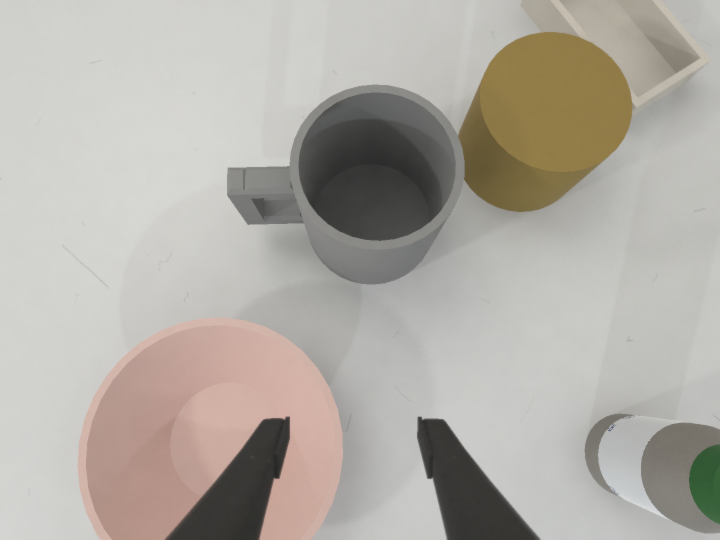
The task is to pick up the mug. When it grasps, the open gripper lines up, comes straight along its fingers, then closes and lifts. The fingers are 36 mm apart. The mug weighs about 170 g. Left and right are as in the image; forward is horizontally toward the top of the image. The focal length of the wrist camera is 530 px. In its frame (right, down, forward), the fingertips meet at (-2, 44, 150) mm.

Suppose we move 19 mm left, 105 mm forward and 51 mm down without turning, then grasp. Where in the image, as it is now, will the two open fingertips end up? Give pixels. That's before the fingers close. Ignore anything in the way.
(266, 152) and (352, 152)

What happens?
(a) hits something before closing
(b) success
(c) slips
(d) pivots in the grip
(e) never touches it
b
